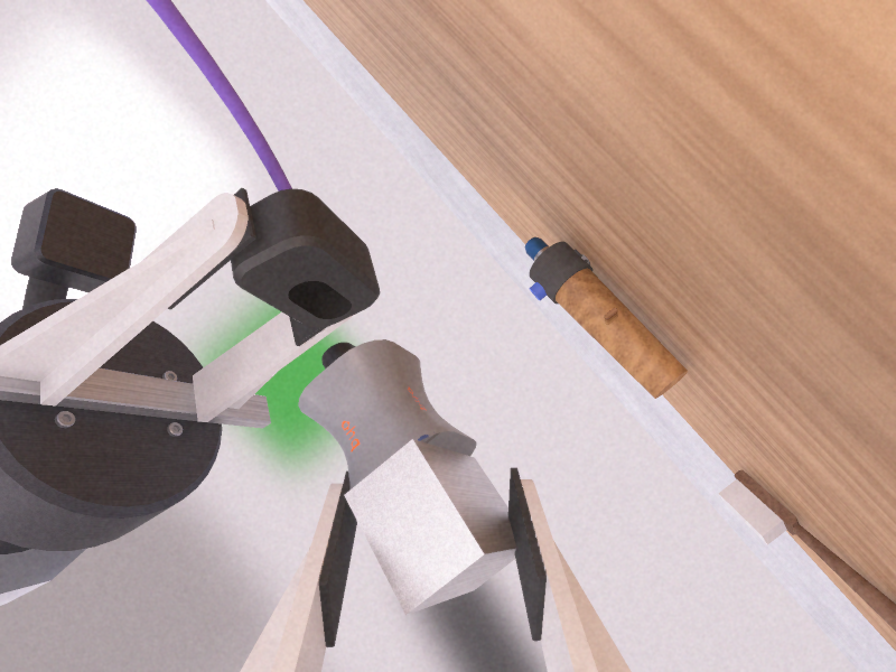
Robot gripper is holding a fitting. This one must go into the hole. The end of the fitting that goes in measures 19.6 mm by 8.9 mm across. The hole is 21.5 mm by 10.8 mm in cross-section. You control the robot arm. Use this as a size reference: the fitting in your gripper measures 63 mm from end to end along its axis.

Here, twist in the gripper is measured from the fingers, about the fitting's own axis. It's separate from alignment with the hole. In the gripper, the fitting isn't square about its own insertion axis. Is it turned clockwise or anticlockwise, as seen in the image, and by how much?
anticlockwise, 28°
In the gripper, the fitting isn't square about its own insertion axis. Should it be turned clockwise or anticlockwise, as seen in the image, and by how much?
clockwise, 28°
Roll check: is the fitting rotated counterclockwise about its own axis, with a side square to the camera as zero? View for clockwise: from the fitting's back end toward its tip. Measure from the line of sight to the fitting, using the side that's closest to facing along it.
yes
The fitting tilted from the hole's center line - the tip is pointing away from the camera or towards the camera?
away
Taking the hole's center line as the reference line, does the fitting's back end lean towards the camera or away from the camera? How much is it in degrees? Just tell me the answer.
towards, 7°
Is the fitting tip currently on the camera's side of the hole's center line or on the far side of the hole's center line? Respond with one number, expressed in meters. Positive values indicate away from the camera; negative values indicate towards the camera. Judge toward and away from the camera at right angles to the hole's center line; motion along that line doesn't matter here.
0.0060
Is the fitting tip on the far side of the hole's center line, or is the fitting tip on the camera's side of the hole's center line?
far side
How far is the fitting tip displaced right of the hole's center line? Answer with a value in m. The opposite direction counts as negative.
0.0034
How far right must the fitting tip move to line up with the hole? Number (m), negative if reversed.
-0.0034
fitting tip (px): (347, 358)
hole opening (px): (321, 301)
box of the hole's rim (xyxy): [288, 281, 351, 319]
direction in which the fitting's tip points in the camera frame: [-0.53, -0.71, 0.47]
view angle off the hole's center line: 57°
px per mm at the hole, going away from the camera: 2.0
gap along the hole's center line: 0.0154 m
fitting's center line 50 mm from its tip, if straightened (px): (393, 553)
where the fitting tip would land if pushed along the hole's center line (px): (336, 310)
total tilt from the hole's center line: 16°
